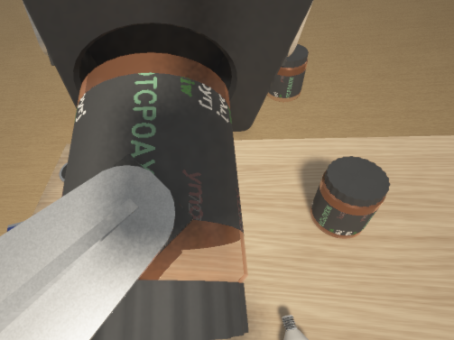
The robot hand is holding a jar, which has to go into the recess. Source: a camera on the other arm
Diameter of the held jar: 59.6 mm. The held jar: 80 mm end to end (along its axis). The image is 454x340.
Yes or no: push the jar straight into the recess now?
Yes. It's lined up and straight, so slide it straight in.

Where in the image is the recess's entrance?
(156, 89)

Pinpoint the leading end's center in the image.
(155, 102)

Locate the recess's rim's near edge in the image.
(157, 28)

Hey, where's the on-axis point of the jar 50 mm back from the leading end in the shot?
(152, 225)

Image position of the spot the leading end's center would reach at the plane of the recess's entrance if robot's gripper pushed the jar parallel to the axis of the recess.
(155, 89)

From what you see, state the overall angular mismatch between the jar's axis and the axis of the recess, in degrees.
0 degrees
